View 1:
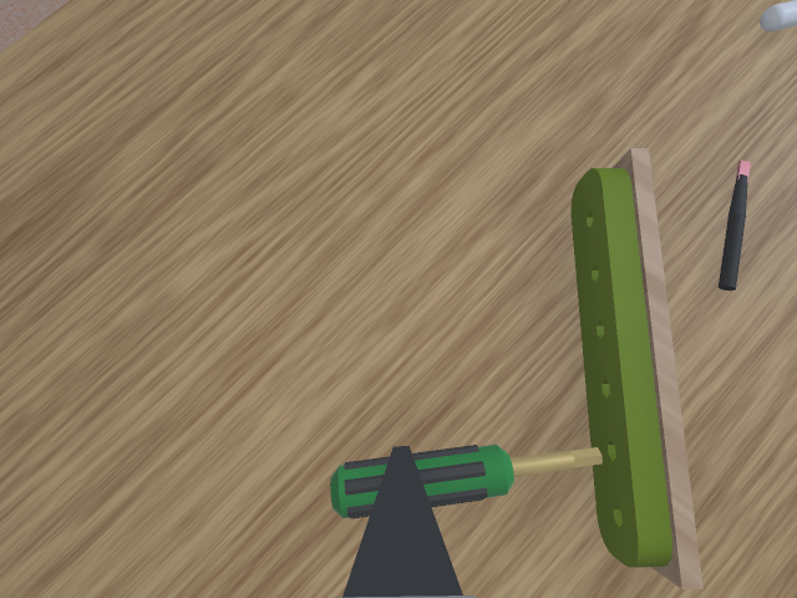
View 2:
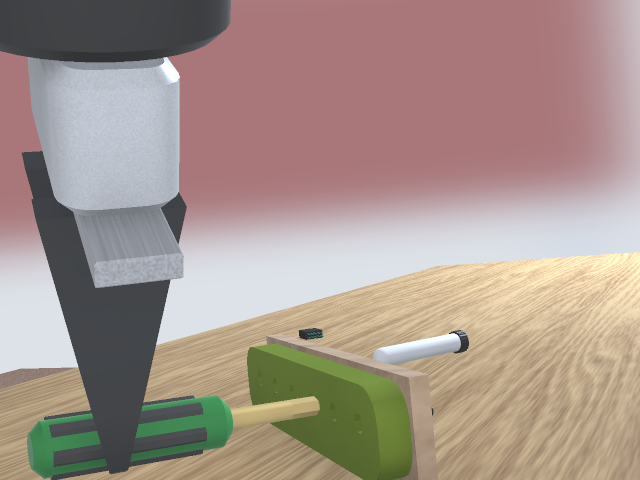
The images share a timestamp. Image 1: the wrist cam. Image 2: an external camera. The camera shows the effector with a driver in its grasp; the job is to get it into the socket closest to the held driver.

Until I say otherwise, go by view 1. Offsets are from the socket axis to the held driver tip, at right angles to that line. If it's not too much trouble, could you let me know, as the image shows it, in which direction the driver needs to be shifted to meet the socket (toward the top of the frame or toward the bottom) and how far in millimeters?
Toward the top of the frame, 1 mm

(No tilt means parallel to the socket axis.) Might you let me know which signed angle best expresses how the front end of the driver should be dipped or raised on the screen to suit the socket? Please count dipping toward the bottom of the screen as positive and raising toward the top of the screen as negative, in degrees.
+6.6°

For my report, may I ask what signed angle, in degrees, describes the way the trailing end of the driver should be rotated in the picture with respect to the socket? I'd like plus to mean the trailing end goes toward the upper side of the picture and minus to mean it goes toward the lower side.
+6.6°

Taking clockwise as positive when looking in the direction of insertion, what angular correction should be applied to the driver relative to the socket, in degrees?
-19.5°

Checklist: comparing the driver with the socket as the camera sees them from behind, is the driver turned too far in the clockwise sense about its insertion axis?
Yes

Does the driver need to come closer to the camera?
No.

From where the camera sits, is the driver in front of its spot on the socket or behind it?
in front
